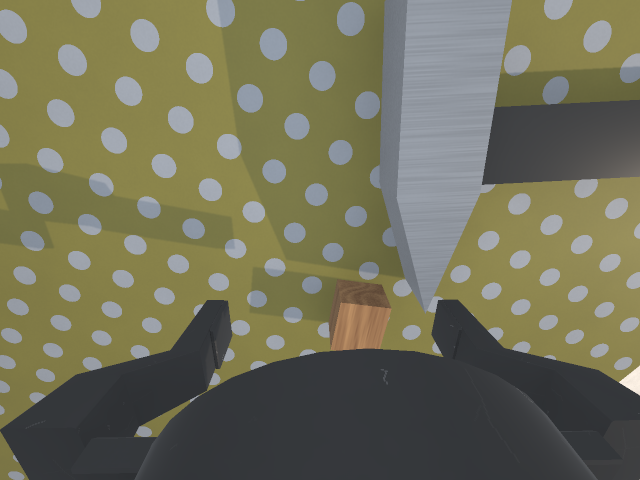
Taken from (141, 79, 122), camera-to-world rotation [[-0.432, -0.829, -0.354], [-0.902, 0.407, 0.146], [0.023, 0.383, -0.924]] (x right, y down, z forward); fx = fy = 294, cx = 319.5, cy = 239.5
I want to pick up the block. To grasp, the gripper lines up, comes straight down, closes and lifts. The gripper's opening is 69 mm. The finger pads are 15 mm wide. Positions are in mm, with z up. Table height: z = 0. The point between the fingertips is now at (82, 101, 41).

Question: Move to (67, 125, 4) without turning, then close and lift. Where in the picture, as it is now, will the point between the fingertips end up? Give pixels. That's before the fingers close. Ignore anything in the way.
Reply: (295, 311)

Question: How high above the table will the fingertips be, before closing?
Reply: 4 mm

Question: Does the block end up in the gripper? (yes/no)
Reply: no
